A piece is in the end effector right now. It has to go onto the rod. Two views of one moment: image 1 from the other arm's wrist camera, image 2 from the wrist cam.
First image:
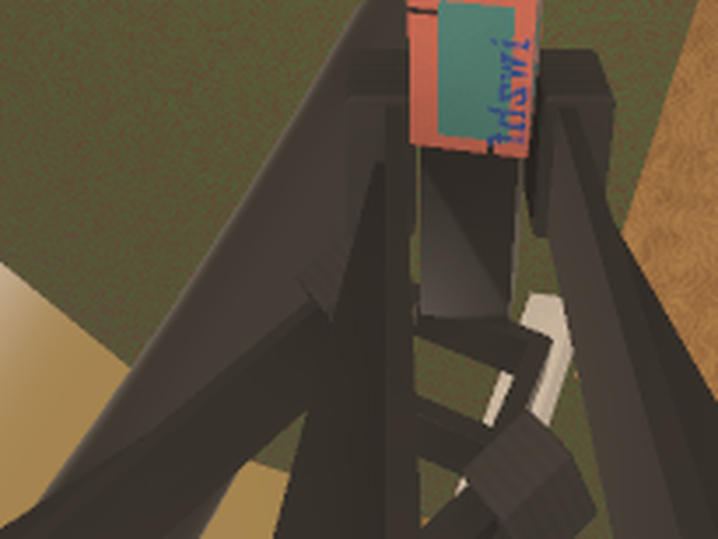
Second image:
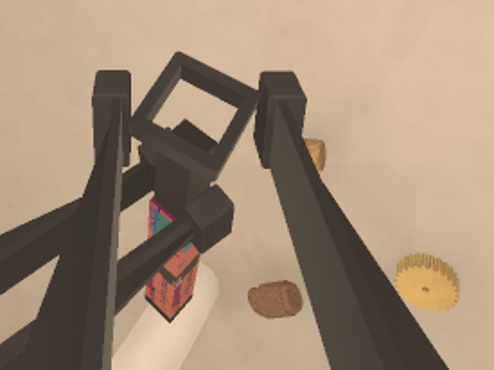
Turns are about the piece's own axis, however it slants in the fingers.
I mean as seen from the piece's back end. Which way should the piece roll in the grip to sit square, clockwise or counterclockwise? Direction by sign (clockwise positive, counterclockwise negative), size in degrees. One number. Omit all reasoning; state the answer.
-31
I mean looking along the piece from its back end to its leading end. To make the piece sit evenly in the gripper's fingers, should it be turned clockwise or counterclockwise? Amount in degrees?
31° counterclockwise
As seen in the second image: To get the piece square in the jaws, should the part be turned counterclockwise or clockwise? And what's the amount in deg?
31° counterclockwise
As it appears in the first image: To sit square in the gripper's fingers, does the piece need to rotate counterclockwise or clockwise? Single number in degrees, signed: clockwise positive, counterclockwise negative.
31
